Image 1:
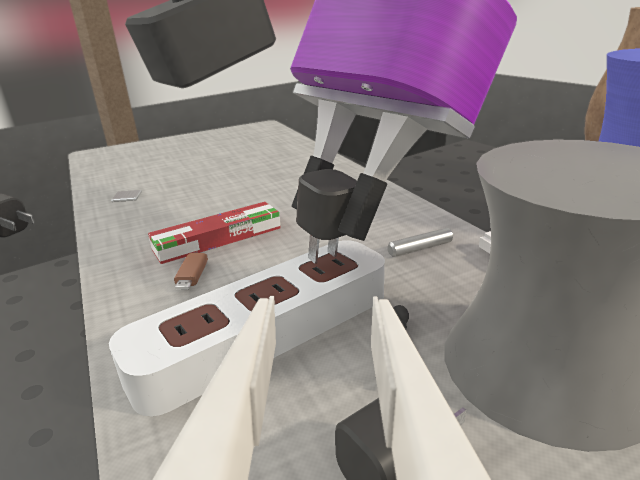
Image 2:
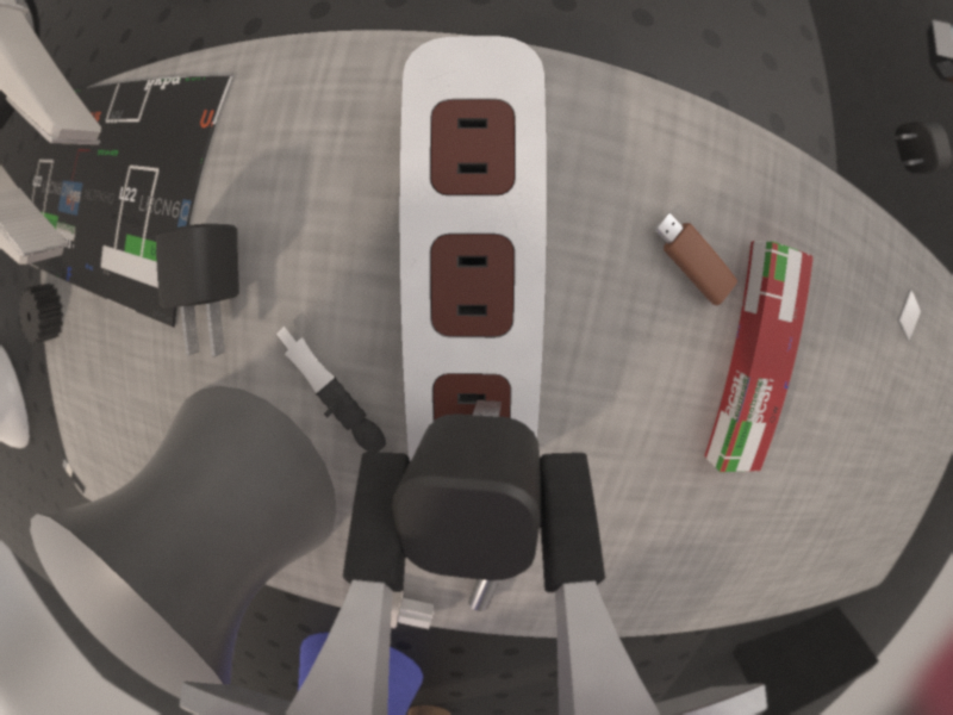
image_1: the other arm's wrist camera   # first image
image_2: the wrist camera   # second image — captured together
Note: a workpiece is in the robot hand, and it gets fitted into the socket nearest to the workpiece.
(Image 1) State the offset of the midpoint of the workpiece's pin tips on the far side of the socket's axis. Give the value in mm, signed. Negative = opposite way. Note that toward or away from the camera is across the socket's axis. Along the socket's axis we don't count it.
+3.8

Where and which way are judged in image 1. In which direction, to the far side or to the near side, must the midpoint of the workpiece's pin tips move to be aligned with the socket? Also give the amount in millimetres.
near side, 3.8 mm

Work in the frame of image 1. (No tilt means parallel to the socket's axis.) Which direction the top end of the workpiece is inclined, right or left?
It is inclined to the right.

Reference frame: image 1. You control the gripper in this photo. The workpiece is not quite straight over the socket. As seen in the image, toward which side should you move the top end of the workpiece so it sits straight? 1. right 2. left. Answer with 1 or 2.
2

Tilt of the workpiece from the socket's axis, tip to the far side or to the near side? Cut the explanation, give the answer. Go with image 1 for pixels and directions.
far side

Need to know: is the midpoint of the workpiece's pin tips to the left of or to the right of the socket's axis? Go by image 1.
left

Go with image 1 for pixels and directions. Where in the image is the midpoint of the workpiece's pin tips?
x=322, y=257

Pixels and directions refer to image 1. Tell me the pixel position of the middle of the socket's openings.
x=328, y=266

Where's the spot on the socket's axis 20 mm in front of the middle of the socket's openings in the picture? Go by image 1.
x=327, y=232

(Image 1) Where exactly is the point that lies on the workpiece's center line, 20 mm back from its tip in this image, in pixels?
x=325, y=224

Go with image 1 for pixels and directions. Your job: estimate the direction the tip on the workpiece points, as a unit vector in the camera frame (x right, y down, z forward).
[-0.08, 0.86, 0.51]

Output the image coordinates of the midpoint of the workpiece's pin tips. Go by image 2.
x=488, y=423

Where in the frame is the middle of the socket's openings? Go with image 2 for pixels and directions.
x=471, y=419

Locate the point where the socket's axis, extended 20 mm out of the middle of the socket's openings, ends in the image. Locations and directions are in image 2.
x=469, y=453

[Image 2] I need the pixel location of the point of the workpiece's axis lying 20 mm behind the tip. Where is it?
x=480, y=464

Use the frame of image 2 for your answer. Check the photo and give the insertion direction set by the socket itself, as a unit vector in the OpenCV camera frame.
[0.03, -0.27, 0.96]

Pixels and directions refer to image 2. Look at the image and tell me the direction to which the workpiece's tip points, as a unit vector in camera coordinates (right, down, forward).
[0.14, -0.34, 0.93]

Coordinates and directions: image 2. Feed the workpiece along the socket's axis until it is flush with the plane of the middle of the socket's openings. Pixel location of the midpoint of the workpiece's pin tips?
x=488, y=419

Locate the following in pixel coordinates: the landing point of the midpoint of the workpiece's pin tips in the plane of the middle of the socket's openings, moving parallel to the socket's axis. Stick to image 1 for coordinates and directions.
x=322, y=262
